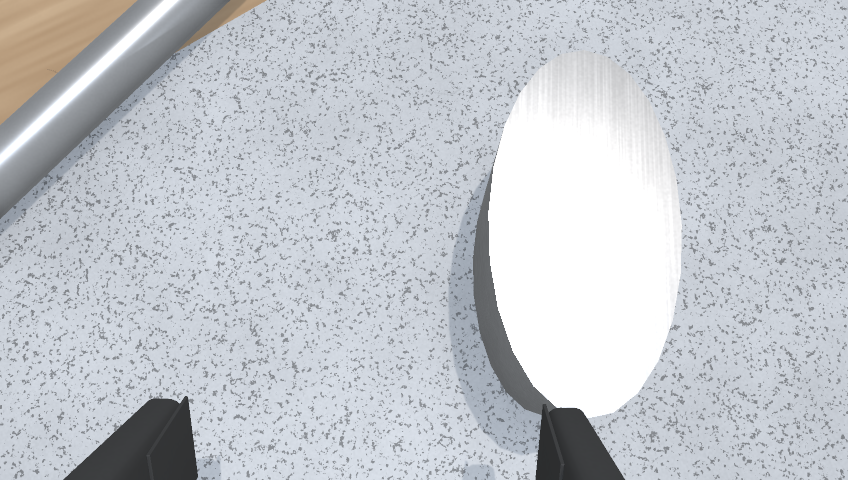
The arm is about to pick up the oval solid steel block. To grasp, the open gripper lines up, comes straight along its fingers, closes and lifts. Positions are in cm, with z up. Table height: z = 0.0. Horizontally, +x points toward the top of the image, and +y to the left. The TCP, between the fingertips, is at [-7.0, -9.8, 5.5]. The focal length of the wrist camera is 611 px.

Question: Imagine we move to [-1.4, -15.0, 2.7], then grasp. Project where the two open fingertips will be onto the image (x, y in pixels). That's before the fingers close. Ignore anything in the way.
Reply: [459, 201] and [711, 206]

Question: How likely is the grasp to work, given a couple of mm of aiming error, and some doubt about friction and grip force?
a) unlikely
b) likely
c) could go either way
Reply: b
